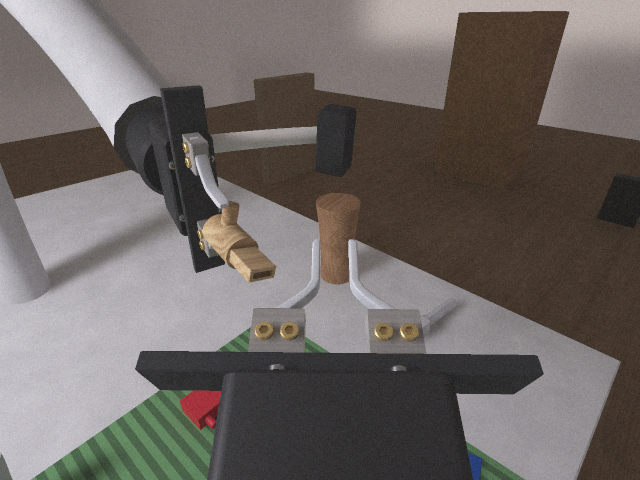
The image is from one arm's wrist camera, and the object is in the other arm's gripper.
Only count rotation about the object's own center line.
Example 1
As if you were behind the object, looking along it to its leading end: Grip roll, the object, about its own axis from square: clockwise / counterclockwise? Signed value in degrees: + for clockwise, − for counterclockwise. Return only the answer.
-14

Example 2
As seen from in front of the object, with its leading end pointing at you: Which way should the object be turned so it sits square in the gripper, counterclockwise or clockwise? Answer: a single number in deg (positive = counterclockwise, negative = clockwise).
+14
